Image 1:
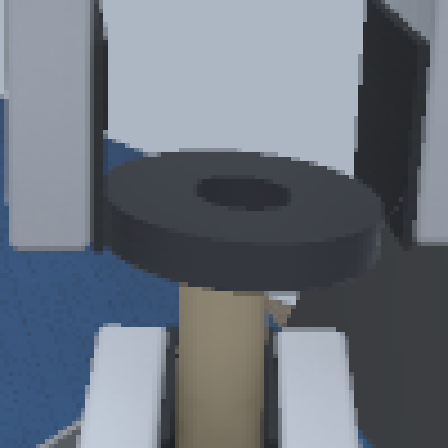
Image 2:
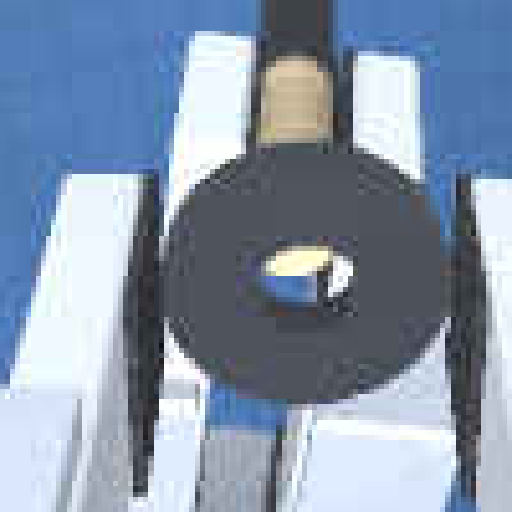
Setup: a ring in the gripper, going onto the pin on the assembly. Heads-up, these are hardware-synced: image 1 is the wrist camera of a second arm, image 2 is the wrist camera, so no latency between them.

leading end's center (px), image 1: [239, 239]
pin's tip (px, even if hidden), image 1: [223, 267]
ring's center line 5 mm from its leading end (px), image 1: [243, 193]
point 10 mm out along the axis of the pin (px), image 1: [225, 173]
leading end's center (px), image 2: [305, 261]
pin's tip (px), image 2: [291, 238]
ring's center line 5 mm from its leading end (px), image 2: [307, 290]
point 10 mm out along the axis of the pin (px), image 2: [289, 288]
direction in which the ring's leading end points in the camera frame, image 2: [-0.06, -0.45, 0.89]
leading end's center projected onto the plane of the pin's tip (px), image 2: [305, 245]
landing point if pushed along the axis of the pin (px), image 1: [238, 269]
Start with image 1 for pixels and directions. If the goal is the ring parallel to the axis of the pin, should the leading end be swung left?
no
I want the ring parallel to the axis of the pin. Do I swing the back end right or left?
left
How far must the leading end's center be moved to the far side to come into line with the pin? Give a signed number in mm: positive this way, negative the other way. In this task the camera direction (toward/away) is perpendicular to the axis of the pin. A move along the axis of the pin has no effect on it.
+0.6
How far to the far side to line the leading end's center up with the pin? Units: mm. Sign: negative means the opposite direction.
+0.6
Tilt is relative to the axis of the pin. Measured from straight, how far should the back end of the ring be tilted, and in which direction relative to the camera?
5°, away from the camera
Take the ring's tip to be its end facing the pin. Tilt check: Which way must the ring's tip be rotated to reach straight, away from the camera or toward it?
The tip must be rotated 5° toward the camera.
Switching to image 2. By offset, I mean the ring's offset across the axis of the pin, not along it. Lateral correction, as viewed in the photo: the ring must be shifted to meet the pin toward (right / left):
Left
